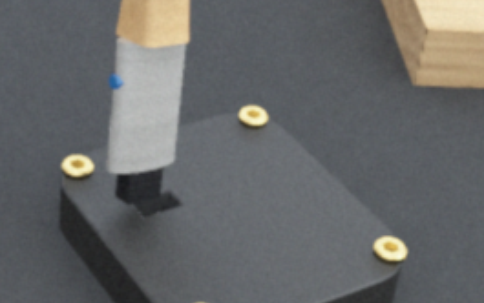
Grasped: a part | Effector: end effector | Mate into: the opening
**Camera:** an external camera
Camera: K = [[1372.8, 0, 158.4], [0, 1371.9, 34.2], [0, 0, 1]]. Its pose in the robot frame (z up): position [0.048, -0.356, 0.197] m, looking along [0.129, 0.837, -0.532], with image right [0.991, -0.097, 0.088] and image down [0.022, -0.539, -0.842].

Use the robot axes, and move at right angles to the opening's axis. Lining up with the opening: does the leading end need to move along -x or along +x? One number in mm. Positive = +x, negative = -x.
+4
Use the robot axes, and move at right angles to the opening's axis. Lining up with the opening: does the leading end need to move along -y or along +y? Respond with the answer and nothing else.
+y
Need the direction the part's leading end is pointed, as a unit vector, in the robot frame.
[-0.03, -0.27, -0.96]
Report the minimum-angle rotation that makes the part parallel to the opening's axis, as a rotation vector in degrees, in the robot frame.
[15, -2, 0]
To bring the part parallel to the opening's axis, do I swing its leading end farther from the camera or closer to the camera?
Farther
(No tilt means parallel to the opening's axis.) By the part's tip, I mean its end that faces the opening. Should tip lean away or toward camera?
away
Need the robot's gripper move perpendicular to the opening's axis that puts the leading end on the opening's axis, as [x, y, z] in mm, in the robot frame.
[4.3, 1.2, 0.0]
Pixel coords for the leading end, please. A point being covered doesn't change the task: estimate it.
[137, 197]
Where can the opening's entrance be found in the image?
[156, 203]
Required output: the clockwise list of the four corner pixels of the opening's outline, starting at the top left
[131, 201], [169, 190], [181, 204], [143, 216]
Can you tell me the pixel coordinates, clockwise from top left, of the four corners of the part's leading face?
[115, 197], [147, 190], [159, 197], [127, 204]
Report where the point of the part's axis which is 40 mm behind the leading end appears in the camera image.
[154, 14]
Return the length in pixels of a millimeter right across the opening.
4.7
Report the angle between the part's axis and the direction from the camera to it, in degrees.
67°
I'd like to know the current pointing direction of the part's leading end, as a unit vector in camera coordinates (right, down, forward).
[-0.09, 0.95, 0.29]
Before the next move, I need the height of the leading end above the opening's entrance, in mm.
2 mm
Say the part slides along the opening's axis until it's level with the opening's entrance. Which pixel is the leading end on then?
[136, 206]
